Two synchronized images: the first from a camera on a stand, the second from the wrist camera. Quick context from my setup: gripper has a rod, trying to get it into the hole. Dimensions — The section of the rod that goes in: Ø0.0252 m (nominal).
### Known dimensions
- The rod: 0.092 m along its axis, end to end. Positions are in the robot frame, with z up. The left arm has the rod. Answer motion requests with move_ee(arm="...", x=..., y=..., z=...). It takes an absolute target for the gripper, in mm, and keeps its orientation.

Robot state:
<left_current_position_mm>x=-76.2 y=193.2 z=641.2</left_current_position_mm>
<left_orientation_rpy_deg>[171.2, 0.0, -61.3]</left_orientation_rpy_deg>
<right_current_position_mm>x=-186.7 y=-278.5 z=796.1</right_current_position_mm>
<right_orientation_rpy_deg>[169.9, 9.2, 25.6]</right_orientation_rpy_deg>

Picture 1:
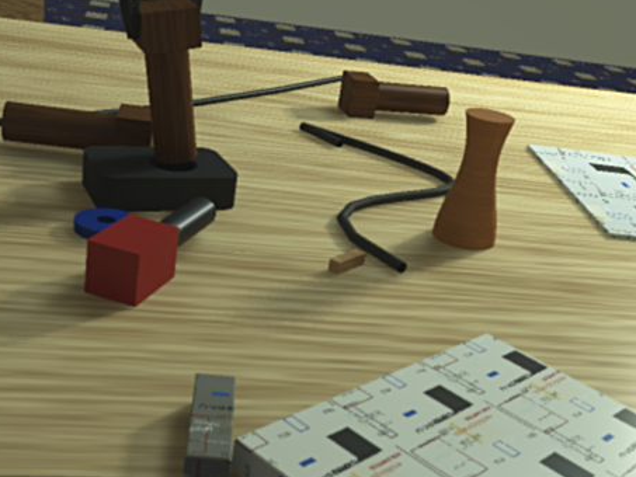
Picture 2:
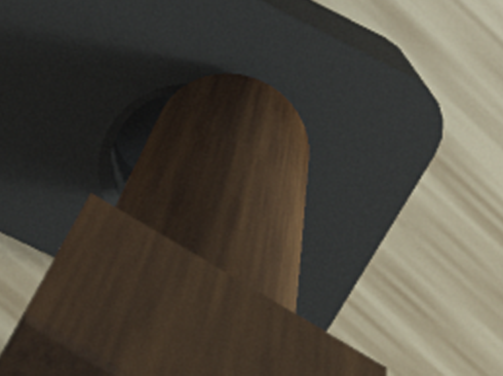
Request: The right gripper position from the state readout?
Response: x=-186.7 y=-278.5 z=796.1
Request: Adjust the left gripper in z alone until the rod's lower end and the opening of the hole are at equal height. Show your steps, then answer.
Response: Now at x=-76.2 y=193.2 z=641.2
Move by x=0.0 y=0.0 z=-2.6
x: -76.2 + 0.0 = -76.2
y: 193.2 + 0.0 = 193.2
z: 641.2 - 2.6 = 638.6
So: move_ee(arm="left", x=-76.2, y=193.2, z=638.6)
